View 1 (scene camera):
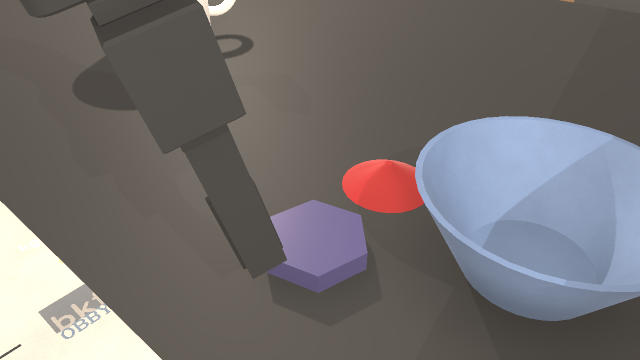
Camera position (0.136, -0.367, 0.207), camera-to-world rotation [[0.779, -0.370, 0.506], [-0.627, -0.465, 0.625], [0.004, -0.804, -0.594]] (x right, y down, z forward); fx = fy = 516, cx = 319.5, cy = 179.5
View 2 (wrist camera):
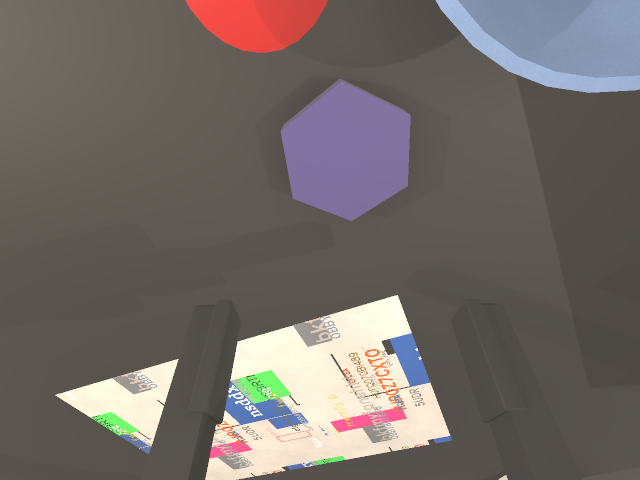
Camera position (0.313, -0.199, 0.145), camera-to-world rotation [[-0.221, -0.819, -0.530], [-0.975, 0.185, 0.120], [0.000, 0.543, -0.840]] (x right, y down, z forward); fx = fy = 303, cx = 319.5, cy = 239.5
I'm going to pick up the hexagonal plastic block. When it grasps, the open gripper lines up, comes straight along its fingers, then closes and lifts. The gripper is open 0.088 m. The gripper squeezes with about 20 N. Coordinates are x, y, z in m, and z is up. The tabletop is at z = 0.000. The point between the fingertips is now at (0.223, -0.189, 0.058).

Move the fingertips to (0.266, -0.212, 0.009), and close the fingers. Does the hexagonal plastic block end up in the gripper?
Yes.

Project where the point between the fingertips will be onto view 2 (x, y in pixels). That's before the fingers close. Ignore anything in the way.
(371, 156)

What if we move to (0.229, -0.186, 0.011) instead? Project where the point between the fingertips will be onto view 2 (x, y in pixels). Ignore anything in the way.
(332, 236)

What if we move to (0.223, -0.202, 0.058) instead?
(379, 305)

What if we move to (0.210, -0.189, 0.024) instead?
(346, 280)

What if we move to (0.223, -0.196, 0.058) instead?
(362, 307)
